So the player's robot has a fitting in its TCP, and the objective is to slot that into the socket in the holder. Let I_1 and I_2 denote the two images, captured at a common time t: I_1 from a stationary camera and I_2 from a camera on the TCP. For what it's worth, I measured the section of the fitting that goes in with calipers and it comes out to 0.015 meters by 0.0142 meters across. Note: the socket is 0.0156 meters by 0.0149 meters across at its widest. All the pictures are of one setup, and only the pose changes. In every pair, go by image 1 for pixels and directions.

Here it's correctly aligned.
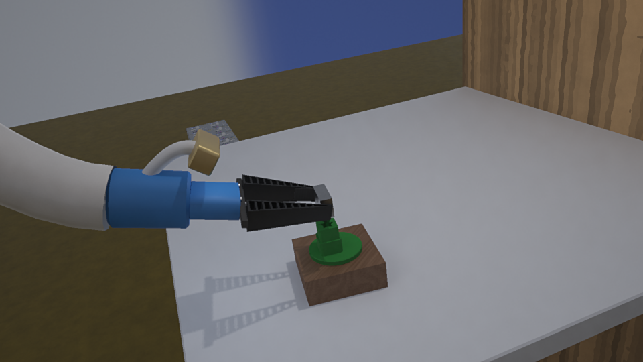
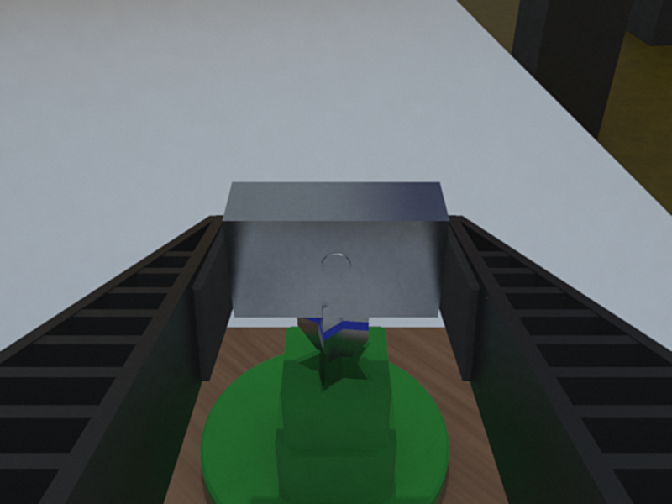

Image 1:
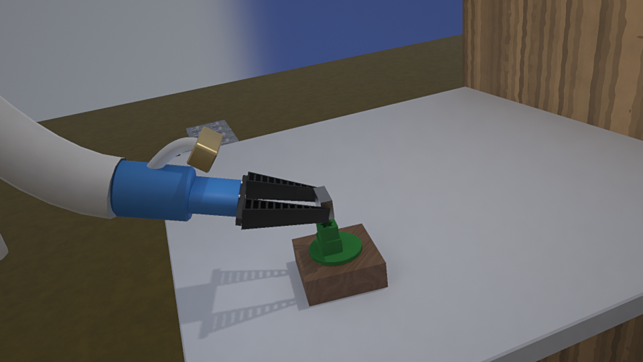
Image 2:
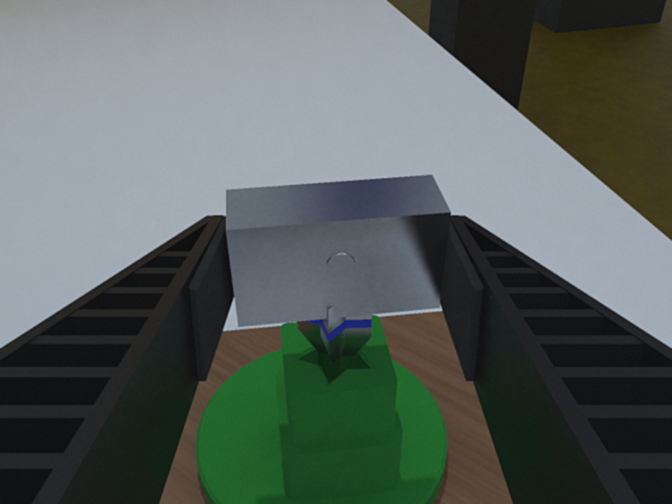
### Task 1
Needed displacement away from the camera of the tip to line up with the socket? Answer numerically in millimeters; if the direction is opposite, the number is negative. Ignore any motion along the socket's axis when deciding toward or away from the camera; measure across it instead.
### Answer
0.1
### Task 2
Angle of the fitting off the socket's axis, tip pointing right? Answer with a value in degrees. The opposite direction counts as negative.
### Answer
0
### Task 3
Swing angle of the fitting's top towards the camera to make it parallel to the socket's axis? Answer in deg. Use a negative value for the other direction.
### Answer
0
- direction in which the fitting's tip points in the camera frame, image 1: [0.13, 0.90, 0.42]

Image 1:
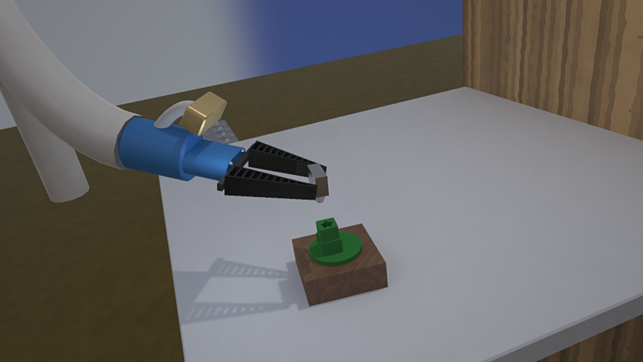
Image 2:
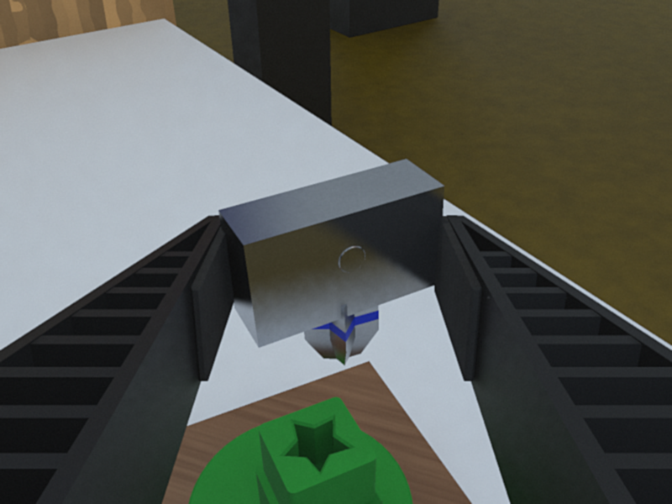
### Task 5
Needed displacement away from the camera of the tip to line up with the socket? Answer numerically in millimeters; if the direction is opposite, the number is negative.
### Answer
5.4
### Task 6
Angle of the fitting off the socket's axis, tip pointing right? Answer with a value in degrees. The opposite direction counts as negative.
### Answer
-3
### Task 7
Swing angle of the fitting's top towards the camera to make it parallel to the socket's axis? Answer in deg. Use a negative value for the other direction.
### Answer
1
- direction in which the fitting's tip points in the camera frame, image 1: [0.08, 0.91, 0.40]
